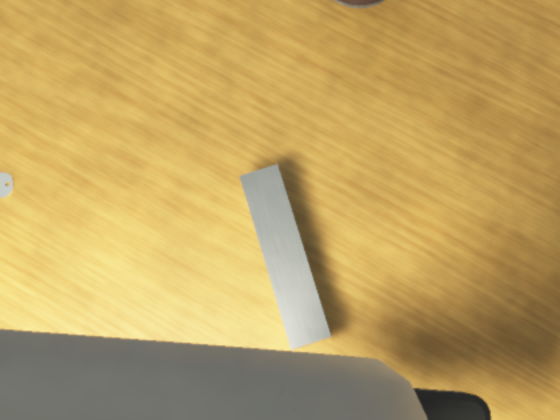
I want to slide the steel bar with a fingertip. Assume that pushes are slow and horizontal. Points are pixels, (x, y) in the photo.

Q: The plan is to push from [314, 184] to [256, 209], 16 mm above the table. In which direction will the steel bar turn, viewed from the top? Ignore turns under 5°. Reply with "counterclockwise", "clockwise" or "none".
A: counterclockwise
